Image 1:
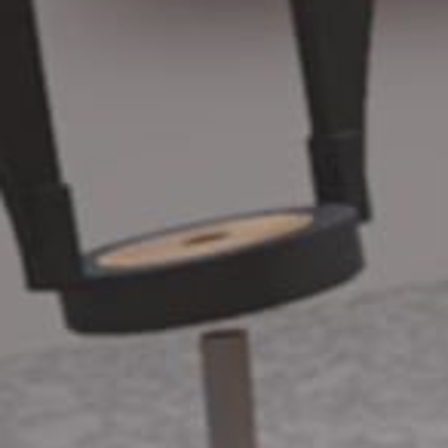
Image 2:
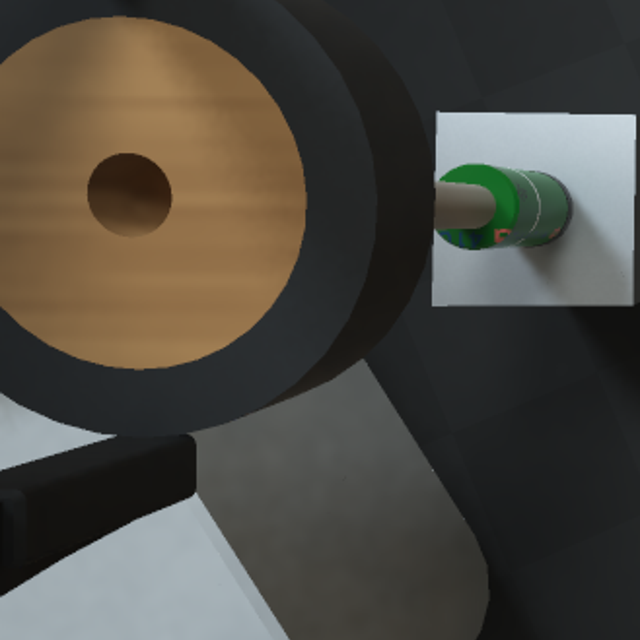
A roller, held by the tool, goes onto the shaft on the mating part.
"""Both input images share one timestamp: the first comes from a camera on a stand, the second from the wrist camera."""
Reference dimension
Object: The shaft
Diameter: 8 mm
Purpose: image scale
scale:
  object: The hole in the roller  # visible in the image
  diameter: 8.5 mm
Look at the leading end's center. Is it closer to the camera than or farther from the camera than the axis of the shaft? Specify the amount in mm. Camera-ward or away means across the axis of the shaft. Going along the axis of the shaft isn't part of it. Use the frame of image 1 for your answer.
farther, 2.1 mm
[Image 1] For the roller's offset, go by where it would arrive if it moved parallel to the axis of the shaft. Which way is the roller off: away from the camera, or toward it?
away
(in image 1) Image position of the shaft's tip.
(223, 333)
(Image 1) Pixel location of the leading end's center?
(218, 297)
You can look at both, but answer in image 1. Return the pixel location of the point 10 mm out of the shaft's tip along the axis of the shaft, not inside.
(218, 273)
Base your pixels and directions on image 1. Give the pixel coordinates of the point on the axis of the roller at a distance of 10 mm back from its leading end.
(206, 239)
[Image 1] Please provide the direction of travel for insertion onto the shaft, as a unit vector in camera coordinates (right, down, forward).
[0.04, 0.99, 0.16]
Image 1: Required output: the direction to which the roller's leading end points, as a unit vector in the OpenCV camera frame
[0.17, 0.97, 0.17]
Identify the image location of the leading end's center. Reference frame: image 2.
(220, 189)
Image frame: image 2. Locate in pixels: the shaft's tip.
(275, 198)
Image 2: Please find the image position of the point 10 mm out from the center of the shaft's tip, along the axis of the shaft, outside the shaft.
(206, 196)
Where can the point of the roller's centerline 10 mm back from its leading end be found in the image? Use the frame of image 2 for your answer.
(130, 195)
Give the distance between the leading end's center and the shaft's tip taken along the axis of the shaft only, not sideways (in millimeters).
5.6 mm
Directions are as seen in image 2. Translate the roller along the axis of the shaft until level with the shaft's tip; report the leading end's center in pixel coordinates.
(258, 191)
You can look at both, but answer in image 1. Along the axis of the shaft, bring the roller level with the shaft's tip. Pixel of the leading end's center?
(221, 331)
